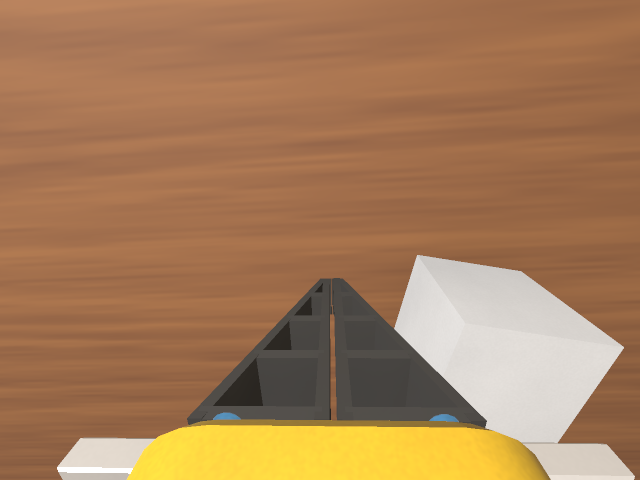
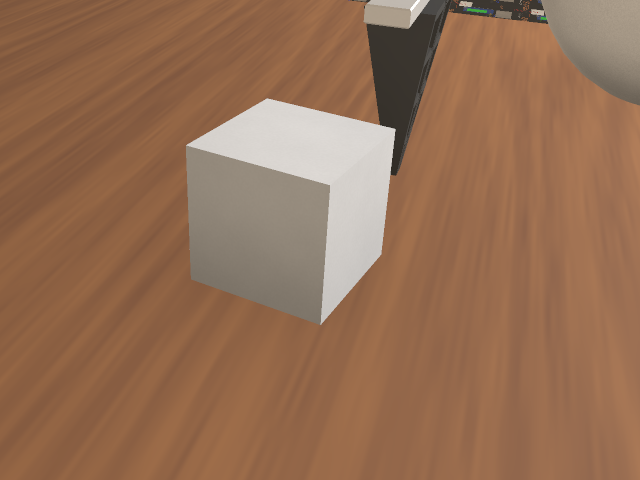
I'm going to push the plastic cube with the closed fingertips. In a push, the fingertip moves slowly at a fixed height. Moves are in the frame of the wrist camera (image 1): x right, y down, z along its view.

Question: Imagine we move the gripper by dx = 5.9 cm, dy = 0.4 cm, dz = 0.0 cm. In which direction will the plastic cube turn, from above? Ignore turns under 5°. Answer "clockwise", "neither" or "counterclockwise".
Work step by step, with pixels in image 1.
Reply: The push goes from (331, 282) to (468, 292).
In image 1, it goes mostly right.
The center of mass is at (476, 342). Projected to the push's height, it's at (466, 328).
The push's line passes above the center of mass.
Pushing right, above the center of mass, turns it clockwise.
Answer: clockwise
